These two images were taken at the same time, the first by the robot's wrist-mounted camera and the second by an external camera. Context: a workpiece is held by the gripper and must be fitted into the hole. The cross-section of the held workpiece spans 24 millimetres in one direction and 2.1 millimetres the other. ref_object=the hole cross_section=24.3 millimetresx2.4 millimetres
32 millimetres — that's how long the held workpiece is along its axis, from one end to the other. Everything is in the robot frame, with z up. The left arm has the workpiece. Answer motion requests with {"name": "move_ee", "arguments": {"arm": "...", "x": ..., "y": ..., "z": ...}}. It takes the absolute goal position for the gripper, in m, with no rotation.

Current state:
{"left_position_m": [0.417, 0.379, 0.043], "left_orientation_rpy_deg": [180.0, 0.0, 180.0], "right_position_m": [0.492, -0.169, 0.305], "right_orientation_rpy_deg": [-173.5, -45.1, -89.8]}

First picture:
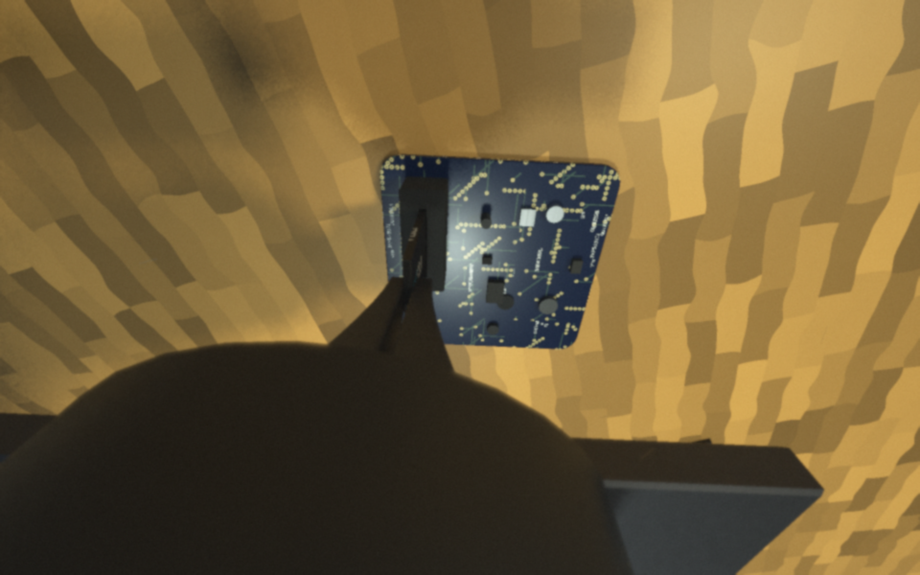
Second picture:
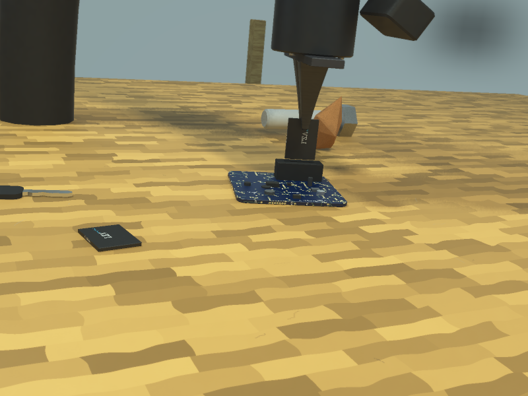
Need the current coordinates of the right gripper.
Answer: [0.492, -0.169, 0.305]
